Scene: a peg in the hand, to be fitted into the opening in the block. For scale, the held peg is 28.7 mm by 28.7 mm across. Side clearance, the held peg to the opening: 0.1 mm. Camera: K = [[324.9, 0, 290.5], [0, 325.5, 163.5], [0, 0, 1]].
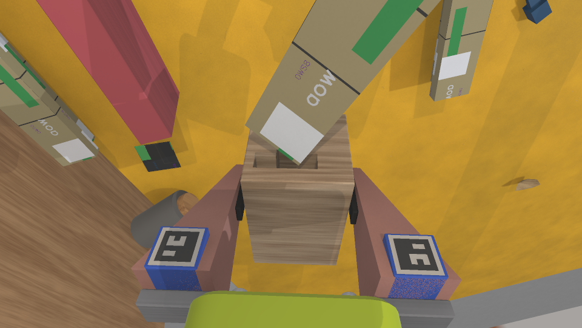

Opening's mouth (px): (286, 145)
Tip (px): (285, 128)
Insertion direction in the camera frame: [0.00, 0.68, 0.73]
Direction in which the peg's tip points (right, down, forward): [-0.46, 0.56, 0.69]
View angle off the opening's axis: 46 degrees
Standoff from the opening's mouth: 9 mm
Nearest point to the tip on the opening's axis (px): (286, 131)
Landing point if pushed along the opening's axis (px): (285, 143)
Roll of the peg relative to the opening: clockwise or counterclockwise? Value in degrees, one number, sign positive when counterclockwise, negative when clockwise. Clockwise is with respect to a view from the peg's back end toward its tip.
-23
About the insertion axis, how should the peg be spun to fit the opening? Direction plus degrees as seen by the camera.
CCW 23°
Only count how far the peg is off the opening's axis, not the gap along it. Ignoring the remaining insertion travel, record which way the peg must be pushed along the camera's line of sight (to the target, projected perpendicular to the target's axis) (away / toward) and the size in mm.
Toward, 2 mm
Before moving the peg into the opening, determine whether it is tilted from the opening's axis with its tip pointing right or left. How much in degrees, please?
27 degrees left
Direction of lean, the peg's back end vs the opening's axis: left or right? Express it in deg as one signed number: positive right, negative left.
27
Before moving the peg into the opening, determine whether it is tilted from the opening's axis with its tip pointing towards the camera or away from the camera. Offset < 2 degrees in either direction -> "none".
Away
